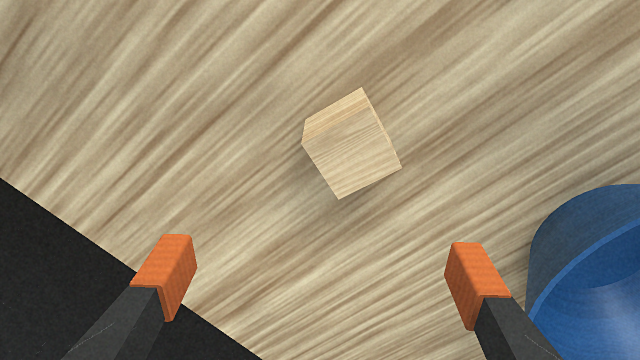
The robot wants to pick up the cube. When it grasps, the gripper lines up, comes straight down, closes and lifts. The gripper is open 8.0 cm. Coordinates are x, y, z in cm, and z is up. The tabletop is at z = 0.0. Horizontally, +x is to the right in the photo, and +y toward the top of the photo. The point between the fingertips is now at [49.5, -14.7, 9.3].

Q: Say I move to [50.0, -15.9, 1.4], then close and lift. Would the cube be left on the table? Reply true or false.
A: true

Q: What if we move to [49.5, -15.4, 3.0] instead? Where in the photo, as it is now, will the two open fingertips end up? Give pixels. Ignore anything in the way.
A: [240, 177] and [405, 182]

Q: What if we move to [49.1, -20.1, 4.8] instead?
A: [234, 276] and [393, 280]

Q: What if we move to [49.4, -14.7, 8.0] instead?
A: [204, 227] and [432, 233]

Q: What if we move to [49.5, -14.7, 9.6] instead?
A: [192, 258] and [449, 265]

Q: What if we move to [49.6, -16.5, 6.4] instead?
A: [228, 238] and [420, 243]

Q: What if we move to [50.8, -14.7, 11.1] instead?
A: [222, 293] and [514, 302]
